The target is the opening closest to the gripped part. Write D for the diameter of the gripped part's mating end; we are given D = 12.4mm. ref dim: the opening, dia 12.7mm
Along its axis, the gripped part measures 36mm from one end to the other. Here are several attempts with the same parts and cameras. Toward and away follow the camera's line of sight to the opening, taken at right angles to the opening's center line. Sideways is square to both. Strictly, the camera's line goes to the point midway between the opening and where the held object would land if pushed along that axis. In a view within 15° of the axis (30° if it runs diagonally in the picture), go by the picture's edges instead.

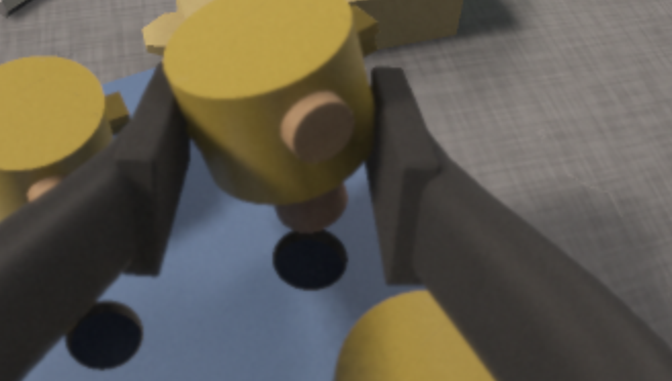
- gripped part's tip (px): [312, 205]
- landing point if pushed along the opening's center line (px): [309, 238]

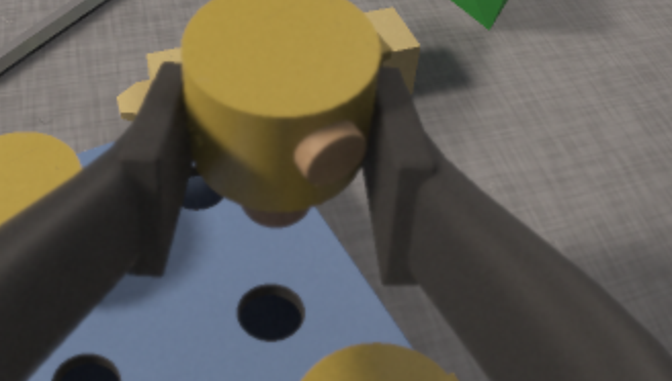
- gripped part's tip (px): [276, 200]
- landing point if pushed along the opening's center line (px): [272, 287]

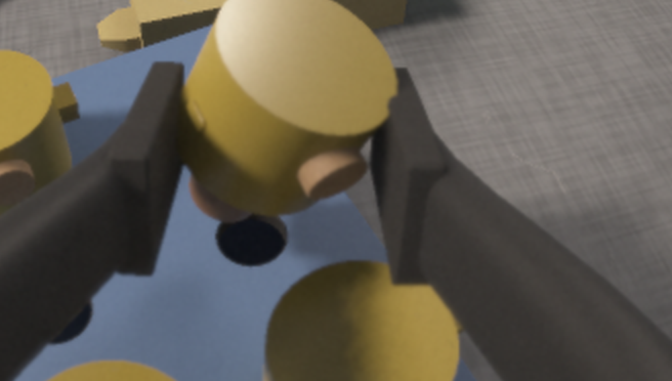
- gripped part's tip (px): [222, 192]
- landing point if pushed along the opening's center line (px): [224, 234]

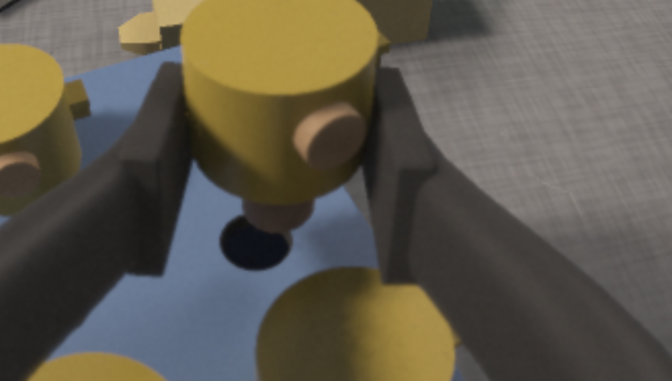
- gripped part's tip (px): [278, 206]
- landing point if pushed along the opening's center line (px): [276, 244]

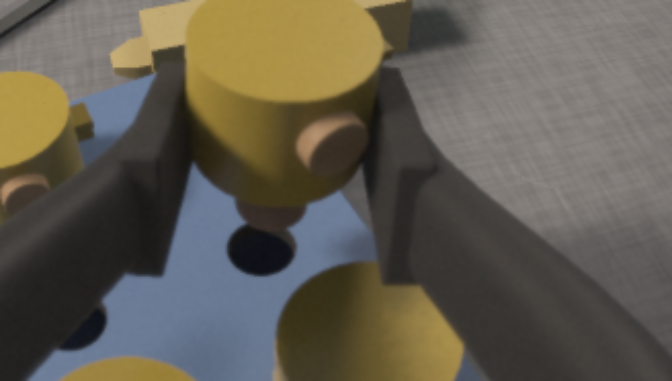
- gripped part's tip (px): [271, 204]
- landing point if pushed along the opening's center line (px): [270, 262]

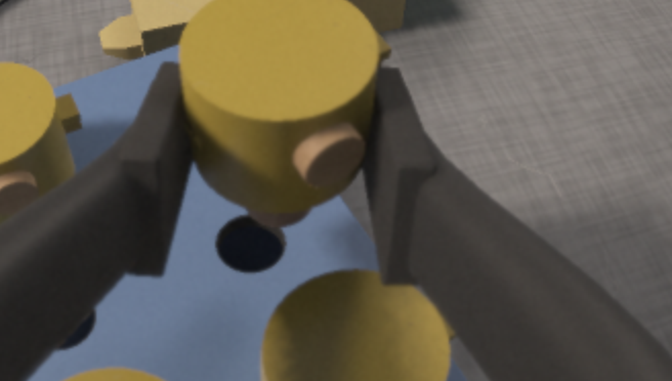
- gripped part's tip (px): [278, 199]
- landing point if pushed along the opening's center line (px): [277, 247]

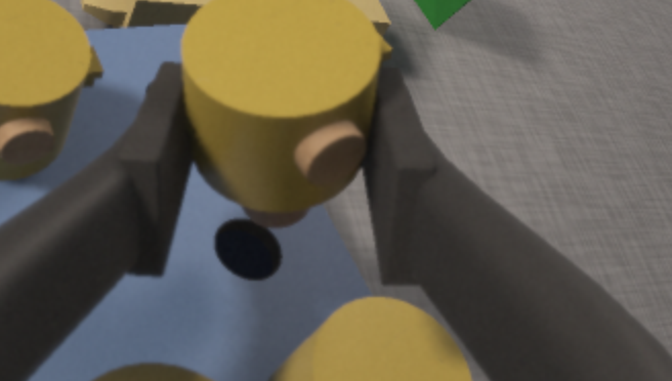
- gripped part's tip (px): [276, 200]
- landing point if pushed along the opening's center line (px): [249, 238]
